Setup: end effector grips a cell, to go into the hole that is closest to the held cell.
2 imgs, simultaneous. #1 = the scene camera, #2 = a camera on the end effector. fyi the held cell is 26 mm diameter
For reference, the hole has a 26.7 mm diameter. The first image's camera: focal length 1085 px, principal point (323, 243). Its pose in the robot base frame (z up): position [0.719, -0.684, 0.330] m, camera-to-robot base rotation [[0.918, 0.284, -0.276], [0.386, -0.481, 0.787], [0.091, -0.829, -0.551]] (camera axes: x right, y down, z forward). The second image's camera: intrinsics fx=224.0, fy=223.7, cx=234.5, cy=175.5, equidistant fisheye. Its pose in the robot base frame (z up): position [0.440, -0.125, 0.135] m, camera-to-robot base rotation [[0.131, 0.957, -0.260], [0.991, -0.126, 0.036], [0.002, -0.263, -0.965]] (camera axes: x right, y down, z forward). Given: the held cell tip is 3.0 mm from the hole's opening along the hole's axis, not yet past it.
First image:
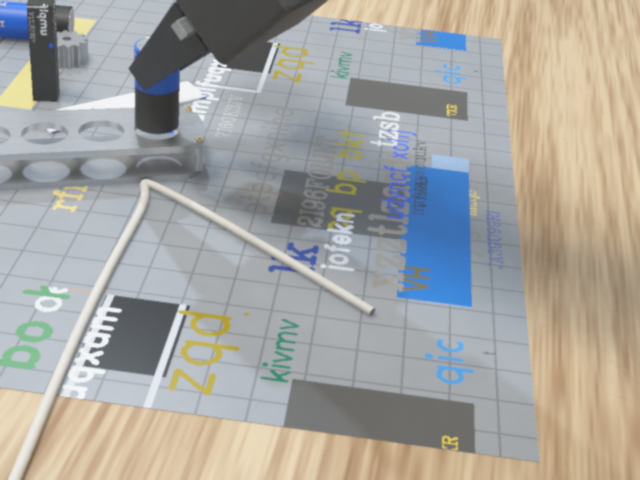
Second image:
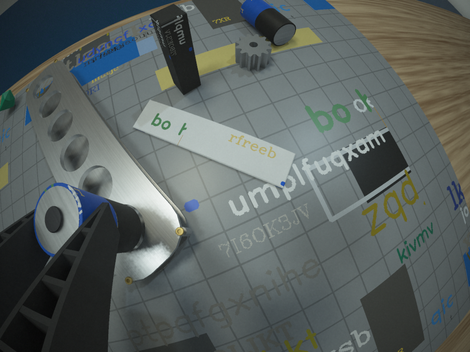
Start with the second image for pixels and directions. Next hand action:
It's lined up and straight, so push it straight in.
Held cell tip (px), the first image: (156, 124)
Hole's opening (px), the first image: (156, 128)
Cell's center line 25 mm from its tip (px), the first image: (157, 85)
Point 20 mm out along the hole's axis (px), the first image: (156, 98)
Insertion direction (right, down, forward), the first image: [-0.09, 0.83, 0.55]
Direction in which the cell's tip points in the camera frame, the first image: [-0.09, 0.83, 0.55]
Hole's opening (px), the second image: (123, 228)
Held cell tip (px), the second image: (120, 228)
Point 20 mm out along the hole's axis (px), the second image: (103, 226)
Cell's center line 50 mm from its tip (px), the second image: (54, 219)
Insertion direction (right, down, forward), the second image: [0.00, 0.26, 0.96]
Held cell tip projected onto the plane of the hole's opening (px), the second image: (123, 228)
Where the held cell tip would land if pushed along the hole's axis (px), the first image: (156, 128)
